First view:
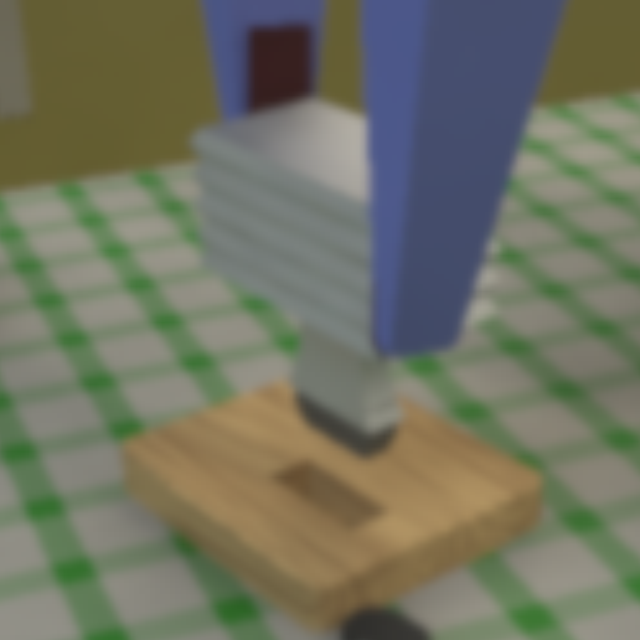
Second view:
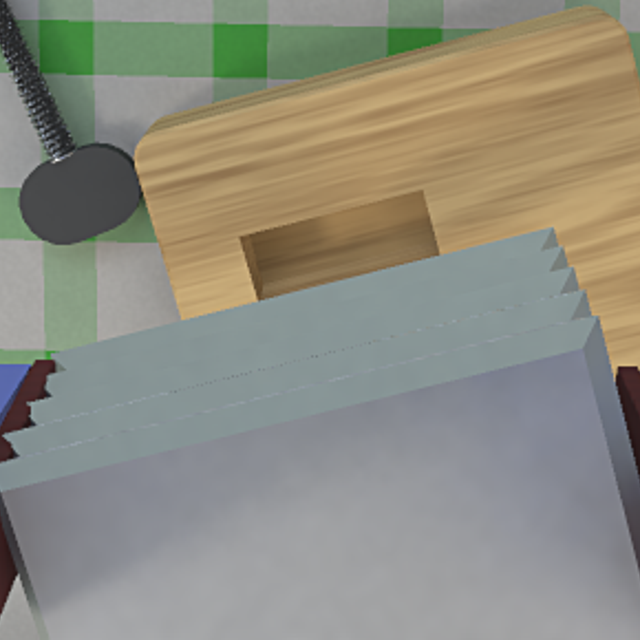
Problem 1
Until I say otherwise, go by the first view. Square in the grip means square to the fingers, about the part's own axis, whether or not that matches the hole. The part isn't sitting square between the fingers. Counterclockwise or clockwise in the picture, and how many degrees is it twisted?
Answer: Counterclockwise, 15.7°

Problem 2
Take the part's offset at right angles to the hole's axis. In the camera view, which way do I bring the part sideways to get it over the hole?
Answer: To the left

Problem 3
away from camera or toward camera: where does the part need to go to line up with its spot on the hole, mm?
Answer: toward camera, 1.3 mm

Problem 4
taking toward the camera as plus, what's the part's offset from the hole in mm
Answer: -1.3 mm

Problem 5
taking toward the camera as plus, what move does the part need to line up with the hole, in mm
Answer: +1.3 mm
